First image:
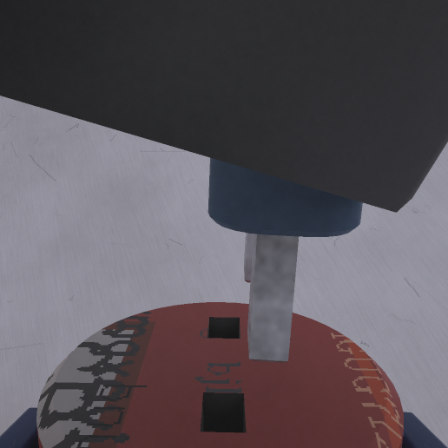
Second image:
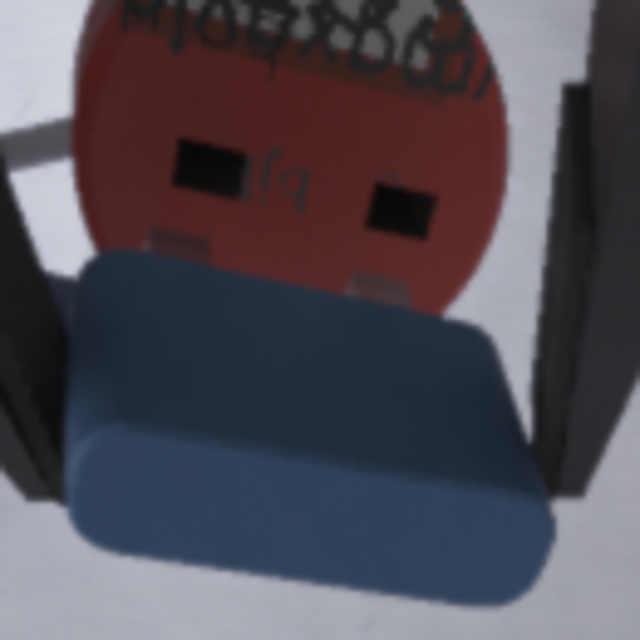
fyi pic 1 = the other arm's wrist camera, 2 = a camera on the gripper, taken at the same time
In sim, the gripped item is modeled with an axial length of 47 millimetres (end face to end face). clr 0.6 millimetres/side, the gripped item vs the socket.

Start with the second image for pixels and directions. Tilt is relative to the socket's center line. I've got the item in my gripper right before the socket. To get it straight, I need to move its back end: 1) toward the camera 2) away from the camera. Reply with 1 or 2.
1
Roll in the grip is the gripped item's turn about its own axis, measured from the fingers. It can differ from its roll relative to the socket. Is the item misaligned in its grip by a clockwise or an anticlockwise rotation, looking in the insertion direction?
Clockwise
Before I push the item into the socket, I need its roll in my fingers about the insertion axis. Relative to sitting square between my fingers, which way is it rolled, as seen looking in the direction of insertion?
Clockwise
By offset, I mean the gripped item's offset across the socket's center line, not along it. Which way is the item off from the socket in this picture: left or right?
left
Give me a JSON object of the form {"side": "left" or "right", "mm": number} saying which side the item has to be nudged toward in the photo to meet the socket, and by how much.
{"side": "right", "mm": 5.1}
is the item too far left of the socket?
yes
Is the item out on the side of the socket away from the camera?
Yes
